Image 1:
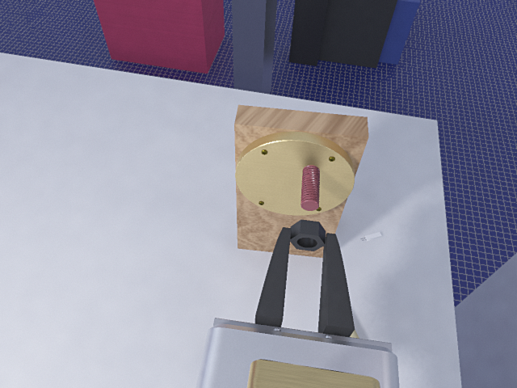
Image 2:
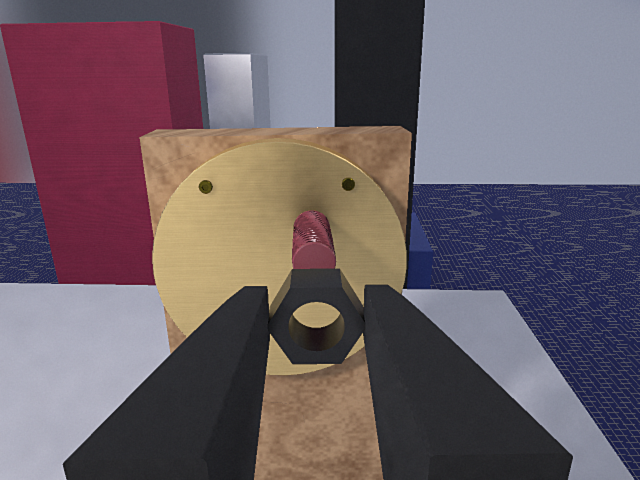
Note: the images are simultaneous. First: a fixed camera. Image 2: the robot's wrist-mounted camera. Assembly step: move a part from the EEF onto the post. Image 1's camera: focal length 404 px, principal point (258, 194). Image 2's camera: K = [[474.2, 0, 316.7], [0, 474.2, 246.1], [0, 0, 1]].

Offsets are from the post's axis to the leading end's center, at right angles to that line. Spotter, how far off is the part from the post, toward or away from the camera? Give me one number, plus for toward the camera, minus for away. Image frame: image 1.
-6.7 mm

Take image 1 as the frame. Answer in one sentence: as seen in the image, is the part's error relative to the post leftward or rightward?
Its error is leftward.

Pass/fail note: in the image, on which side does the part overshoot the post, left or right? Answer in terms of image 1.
Left

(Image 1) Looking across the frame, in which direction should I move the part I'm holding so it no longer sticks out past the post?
To the right.
